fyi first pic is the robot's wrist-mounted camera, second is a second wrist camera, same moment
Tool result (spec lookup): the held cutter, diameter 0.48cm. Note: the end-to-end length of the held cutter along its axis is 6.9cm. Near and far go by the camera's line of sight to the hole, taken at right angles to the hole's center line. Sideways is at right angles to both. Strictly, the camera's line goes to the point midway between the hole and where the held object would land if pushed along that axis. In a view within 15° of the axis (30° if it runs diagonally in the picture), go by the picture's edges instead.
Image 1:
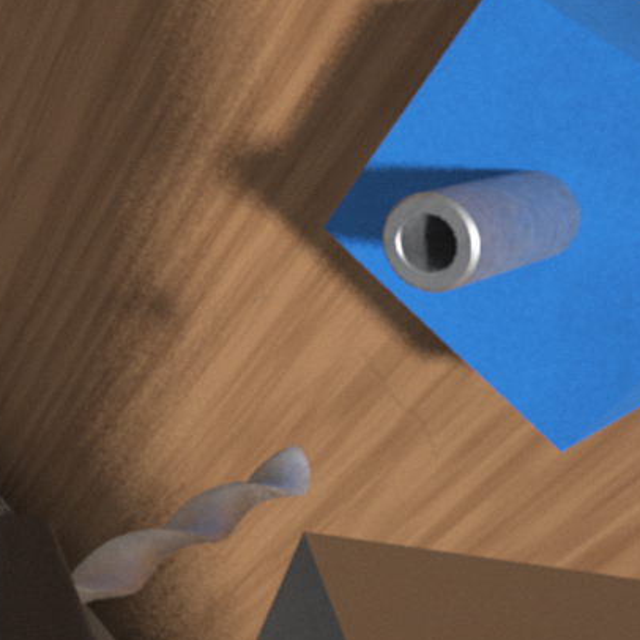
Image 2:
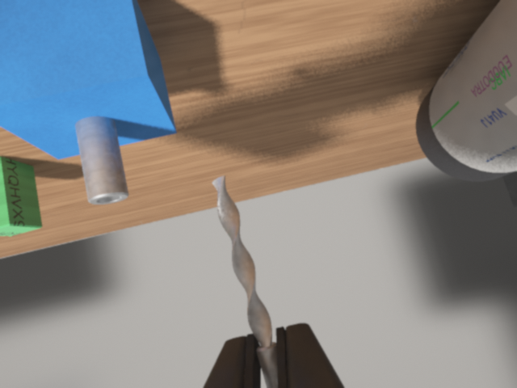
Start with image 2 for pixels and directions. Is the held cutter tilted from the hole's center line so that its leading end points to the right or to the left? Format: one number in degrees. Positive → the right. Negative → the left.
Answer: -2
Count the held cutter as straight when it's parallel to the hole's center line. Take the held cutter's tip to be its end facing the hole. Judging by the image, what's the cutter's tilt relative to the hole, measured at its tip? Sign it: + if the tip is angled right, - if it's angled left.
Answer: -2°
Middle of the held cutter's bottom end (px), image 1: (300, 467)
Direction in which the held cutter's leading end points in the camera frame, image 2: [-0.29, -0.93, 0.21]
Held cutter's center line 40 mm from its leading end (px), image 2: (269, 355)
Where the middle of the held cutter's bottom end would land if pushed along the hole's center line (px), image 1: (315, 460)
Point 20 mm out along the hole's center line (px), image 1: (288, 280)
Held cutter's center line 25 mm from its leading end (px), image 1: (128, 563)
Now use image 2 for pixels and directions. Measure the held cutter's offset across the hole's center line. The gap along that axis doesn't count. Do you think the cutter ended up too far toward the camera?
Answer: Yes
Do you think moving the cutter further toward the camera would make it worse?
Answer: Yes
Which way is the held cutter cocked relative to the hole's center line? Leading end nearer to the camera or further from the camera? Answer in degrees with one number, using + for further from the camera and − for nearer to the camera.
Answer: +3
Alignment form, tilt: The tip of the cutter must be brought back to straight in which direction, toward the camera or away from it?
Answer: The tip must be brought back 3° toward the camera.
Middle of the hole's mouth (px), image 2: (109, 199)
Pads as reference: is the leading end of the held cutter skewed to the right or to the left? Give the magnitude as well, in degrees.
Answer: Left, 3 degrees
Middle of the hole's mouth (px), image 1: (426, 243)
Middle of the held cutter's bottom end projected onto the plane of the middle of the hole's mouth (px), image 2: (216, 169)
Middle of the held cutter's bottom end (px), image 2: (218, 179)
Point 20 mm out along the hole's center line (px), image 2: (124, 282)
